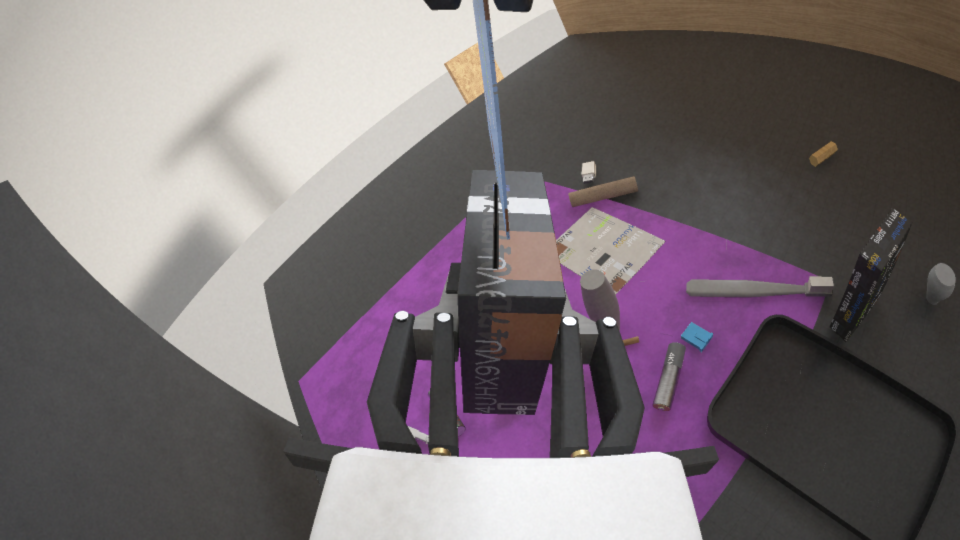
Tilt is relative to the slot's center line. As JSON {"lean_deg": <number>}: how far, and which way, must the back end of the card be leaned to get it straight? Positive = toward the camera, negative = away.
{"lean_deg": -16}

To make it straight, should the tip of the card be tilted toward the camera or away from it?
The tip should be tilted 16° toward the camera.

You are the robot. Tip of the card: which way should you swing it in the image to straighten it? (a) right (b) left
b

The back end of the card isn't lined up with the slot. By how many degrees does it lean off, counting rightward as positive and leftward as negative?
-6°

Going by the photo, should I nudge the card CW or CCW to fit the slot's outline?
Nudge it 6° CW.
